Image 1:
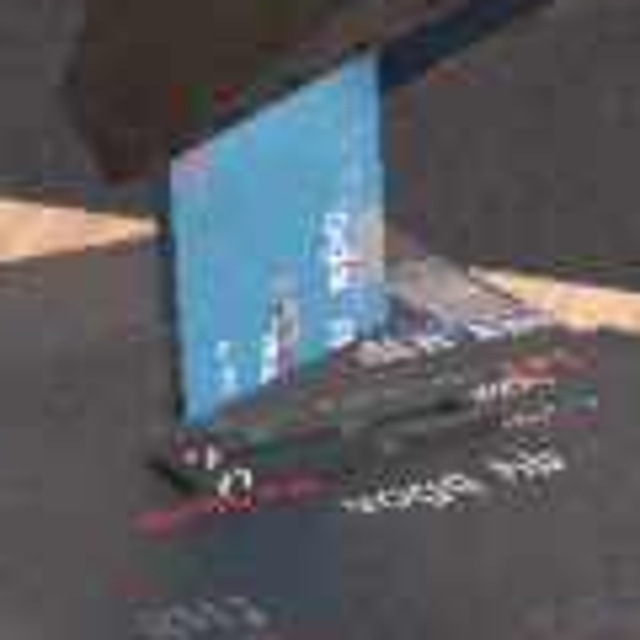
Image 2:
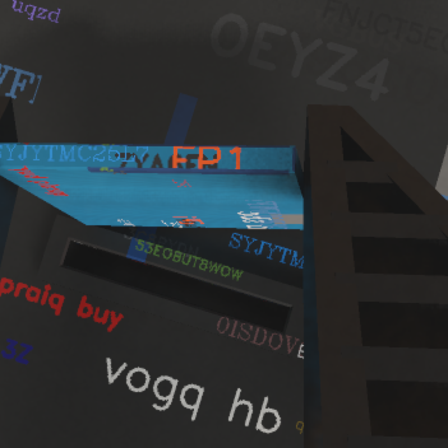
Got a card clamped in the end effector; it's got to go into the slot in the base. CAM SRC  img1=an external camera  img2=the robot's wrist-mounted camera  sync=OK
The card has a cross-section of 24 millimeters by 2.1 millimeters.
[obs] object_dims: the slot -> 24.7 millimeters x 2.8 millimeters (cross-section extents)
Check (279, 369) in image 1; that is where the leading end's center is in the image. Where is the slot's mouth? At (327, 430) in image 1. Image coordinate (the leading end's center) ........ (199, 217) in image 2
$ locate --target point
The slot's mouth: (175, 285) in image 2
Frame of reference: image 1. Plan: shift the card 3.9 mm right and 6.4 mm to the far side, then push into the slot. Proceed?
No. That move goes the wrong way. Swing the card's back end 5 degrees right, pivoting on its leading end. Roll it 15 degrees clockwise, as seen from its back end. Shift the card 3.9 mm right and 6.4 mm to the near side. Then guide it straight in.
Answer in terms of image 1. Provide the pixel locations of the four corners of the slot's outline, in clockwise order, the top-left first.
(183, 453), (445, 396), (465, 408), (203, 466)
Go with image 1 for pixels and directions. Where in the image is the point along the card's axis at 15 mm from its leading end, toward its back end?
(269, 193)
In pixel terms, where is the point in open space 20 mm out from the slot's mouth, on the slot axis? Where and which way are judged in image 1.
(339, 190)
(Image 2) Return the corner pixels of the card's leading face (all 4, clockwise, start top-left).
(88, 205), (313, 210), (312, 229), (87, 225)
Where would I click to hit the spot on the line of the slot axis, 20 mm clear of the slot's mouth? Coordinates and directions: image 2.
(156, 278)
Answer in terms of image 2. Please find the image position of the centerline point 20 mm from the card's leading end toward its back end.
(166, 184)
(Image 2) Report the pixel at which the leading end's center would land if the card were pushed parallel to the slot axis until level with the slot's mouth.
(200, 219)
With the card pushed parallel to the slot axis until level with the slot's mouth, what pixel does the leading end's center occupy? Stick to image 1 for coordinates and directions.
(278, 396)
